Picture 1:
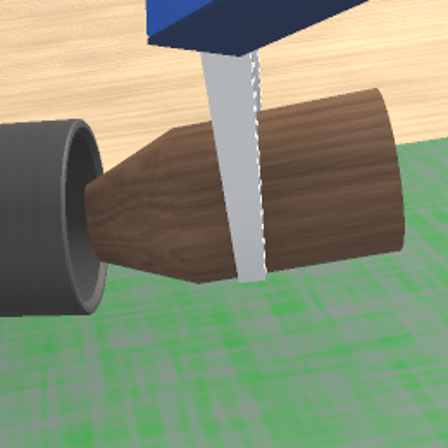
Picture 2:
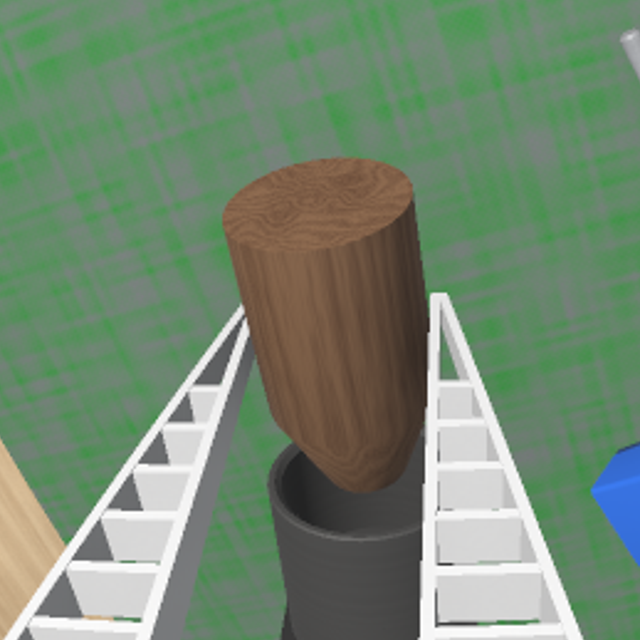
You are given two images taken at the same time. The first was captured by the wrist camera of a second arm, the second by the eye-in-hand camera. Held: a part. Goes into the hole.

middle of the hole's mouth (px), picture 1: (88, 217)
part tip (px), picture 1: (95, 223)
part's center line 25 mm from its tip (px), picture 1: (224, 199)
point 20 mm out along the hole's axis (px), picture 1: (193, 213)
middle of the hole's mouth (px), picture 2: (367, 472)
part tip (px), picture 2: (367, 463)
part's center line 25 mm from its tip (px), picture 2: (346, 355)
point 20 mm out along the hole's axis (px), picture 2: (359, 379)
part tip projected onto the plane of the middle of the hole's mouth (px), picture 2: (368, 468)
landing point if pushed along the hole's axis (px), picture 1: (89, 223)

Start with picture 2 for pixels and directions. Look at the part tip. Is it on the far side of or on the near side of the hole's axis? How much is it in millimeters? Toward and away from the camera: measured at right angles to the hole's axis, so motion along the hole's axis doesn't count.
1.2 mm to the far side

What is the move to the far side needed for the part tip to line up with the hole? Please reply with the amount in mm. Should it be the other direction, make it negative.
-1.2

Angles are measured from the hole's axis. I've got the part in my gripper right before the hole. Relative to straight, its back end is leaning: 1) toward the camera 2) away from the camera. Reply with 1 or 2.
1

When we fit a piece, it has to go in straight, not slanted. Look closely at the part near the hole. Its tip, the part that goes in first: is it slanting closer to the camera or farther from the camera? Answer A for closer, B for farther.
B

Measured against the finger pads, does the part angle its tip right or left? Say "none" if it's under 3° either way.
right

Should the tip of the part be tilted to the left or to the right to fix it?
The tip should be tilted to the left.

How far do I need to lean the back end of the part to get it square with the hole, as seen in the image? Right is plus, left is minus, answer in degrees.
5°
